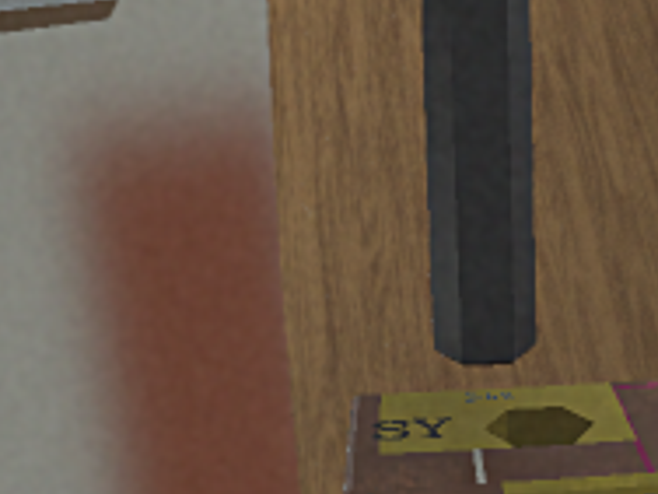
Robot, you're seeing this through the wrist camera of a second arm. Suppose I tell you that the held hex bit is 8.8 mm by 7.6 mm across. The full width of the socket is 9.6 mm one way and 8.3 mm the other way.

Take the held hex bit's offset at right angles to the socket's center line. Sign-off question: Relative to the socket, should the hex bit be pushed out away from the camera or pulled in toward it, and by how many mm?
In toward the camera, 2.2 mm

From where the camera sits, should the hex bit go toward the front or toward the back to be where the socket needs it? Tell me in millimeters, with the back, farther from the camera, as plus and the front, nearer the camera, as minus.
-2.2 mm

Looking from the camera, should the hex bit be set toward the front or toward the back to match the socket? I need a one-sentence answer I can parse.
It should be set toward the front.

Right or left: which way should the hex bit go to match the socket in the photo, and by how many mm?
Right, 4.4 mm

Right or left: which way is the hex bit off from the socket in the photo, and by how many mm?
Left, 4.4 mm
